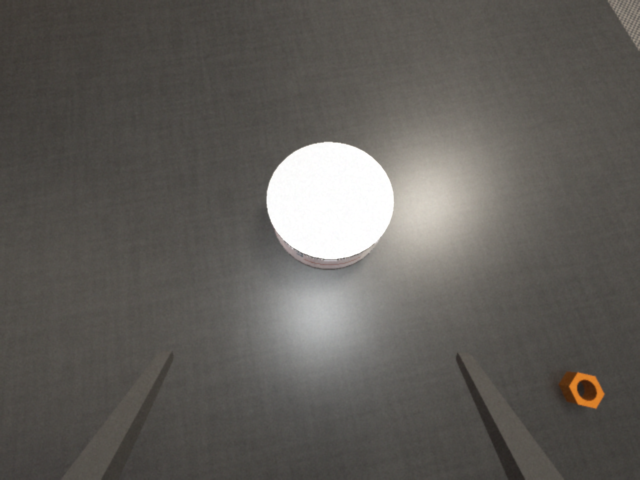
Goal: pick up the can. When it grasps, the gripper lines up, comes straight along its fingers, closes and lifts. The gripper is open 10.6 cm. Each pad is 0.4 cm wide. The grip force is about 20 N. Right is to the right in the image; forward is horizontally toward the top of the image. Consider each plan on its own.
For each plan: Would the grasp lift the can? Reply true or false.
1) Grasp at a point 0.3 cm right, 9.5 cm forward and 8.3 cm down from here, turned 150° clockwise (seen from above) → true
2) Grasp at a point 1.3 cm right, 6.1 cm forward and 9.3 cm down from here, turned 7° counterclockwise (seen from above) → false
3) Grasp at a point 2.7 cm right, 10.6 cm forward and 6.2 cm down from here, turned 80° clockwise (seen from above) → false
